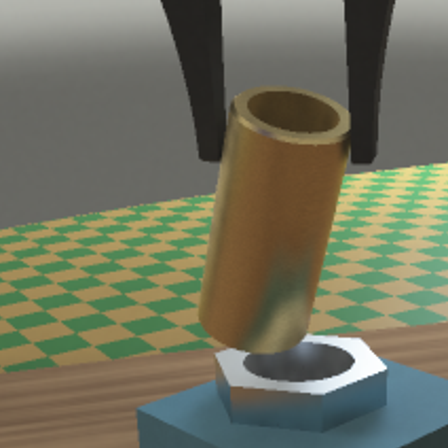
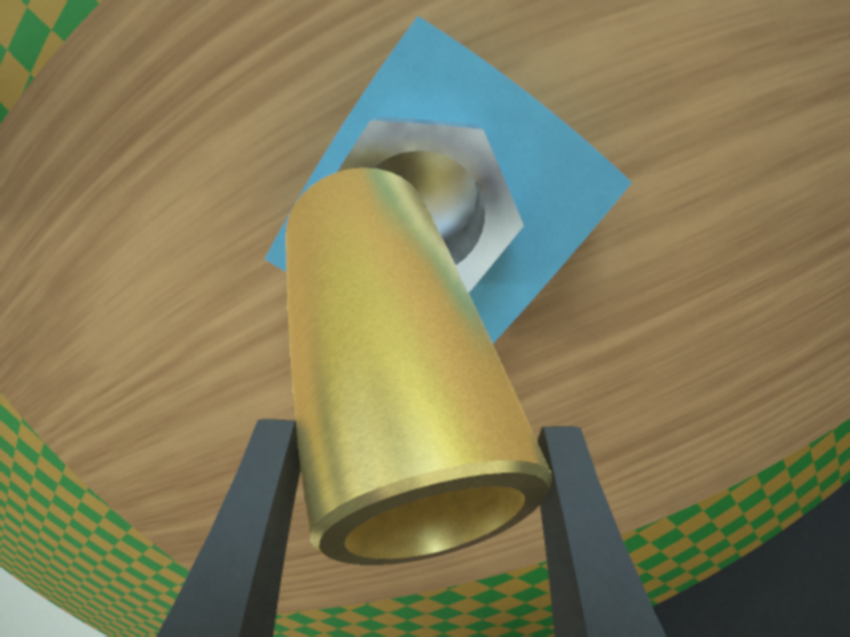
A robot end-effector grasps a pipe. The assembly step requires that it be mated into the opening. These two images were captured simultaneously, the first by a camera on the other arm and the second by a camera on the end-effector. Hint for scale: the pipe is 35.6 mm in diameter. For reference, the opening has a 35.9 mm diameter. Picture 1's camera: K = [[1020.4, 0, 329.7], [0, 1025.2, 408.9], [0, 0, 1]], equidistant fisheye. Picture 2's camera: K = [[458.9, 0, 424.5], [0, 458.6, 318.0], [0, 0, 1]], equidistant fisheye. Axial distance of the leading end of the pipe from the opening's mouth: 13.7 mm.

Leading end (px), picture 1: [253, 318]
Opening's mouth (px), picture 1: [298, 360]
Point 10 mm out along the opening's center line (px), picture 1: [298, 331]
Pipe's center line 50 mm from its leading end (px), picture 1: [279, 181]
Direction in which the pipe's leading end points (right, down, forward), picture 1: [-0.20, 0.74, 0.65]
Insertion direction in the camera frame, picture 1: [0.01, 0.92, 0.40]
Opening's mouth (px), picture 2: [419, 215]
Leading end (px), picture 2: [358, 233]
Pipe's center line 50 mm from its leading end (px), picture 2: [401, 400]
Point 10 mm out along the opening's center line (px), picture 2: [418, 227]
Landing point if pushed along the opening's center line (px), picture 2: [365, 216]
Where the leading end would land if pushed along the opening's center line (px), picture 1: [254, 358]
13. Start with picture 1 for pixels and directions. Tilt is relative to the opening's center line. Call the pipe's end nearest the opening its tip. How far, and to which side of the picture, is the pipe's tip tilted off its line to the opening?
11° to the left
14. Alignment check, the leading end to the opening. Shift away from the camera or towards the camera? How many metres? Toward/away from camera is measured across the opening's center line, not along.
Towards, 0.003 m
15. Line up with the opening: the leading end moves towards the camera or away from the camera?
Towards
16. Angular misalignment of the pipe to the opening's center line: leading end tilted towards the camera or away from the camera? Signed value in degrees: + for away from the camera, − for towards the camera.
19
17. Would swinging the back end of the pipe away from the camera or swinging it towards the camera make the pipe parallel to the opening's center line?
Away
